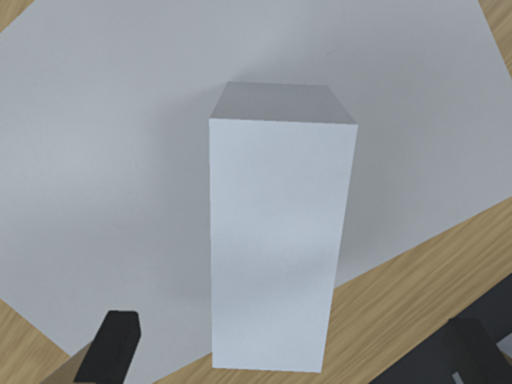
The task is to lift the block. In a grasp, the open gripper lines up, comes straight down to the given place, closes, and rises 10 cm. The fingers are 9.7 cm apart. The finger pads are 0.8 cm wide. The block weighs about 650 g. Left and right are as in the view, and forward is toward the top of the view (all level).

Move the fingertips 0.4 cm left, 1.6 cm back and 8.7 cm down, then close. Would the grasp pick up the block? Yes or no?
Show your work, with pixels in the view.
Open fingertips: [183, 229] and [364, 233]
Their height above the table: 5.9 cm
Way in: clear.
The fingers overlap it by 2.8 cm from their tips.
Width at the pads: 5.9 cm
Once gripped, the pads press on it head-on.
Weight: about 650 g
Center of mass: [272, 220], 0.3 cm horizontally from the middle of where it's gripped
The pads can hold that.
Answer: Yes

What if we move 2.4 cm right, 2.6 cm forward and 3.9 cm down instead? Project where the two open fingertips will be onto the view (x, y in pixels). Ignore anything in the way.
[222, 198] and [479, 203]

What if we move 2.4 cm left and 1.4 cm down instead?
[85, 293] and [359, 299]

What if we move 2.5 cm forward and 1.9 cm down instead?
[147, 225] and [435, 230]

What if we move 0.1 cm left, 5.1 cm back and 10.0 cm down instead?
[197, 268] and [357, 271]

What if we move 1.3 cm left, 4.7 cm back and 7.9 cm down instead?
[168, 284] and [344, 287]

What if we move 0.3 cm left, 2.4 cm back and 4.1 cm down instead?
[167, 297] and [388, 302]

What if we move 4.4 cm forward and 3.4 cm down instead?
[153, 157] and [429, 162]
